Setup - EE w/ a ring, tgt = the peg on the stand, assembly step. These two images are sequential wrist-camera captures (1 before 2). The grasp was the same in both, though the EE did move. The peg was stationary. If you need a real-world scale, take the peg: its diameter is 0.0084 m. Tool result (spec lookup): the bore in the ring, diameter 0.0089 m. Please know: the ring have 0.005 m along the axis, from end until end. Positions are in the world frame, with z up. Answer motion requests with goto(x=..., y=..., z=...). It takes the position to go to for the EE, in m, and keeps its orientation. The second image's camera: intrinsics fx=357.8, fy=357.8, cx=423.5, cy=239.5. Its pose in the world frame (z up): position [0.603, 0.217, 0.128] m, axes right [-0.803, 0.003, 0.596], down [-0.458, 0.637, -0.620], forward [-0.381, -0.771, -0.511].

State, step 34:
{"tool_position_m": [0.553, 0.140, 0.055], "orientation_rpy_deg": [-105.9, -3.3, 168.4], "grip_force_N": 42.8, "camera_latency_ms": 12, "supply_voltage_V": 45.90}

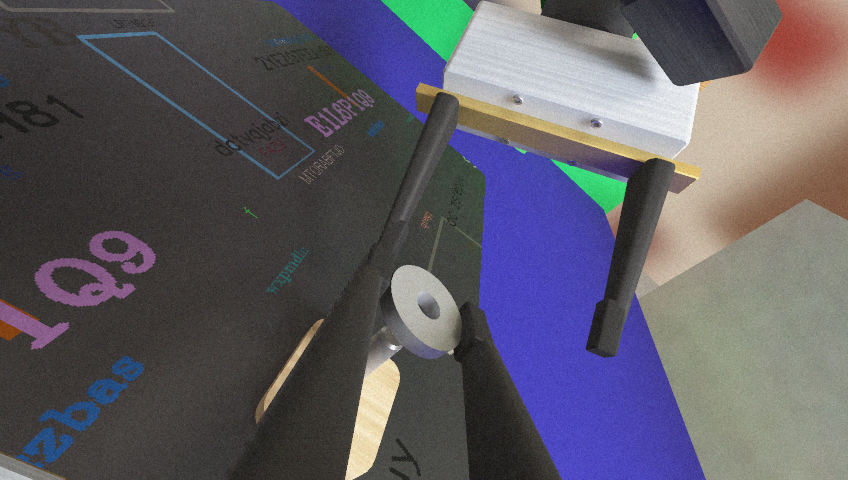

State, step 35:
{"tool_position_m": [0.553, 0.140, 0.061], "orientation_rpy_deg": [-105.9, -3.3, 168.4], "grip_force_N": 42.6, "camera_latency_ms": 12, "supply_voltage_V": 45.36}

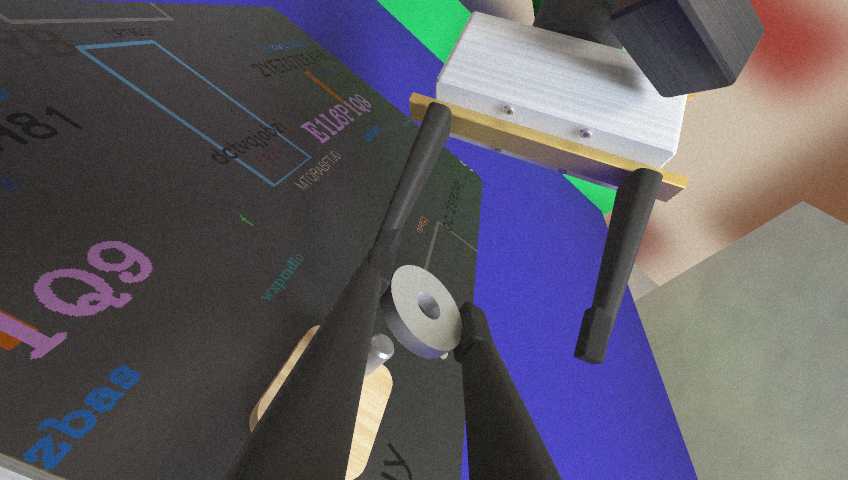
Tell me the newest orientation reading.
[-105.9, -3.3, 168.4]
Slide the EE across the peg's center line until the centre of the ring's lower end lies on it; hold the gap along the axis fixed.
goto(x=0.553, y=0.141, z=0.061)
